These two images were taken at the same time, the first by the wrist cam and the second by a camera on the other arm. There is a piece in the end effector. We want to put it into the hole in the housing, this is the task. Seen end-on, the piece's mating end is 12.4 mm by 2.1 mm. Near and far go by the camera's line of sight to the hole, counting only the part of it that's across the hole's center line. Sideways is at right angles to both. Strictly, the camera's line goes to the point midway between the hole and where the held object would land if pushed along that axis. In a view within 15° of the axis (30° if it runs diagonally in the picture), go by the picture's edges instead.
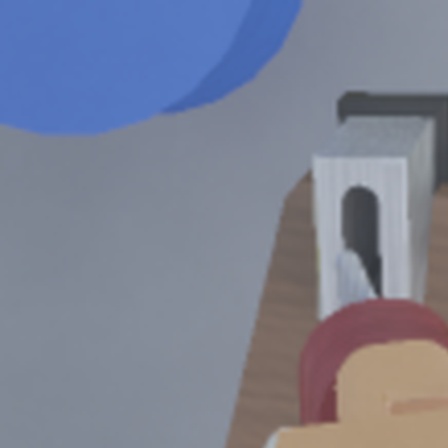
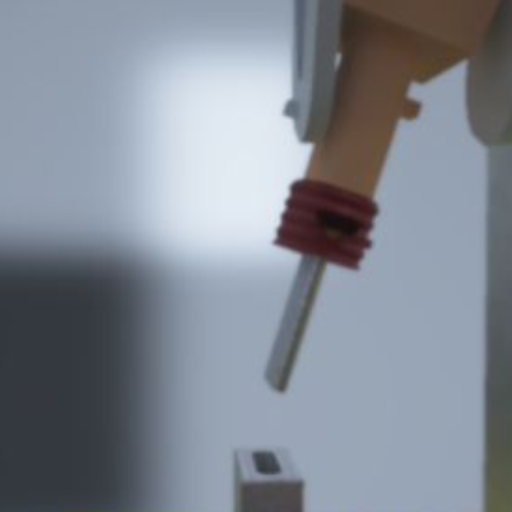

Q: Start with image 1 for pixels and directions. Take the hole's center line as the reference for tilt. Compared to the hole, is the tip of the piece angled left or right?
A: Left.
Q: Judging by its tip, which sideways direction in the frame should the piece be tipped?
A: Right
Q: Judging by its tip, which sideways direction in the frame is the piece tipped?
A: Left
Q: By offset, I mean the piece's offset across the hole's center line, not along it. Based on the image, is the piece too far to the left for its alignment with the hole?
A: No
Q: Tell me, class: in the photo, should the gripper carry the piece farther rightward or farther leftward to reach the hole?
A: It should carry it farther leftward.
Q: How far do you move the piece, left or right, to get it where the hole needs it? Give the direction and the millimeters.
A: 1.8 mm left
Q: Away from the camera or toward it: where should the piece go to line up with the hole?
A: Toward it
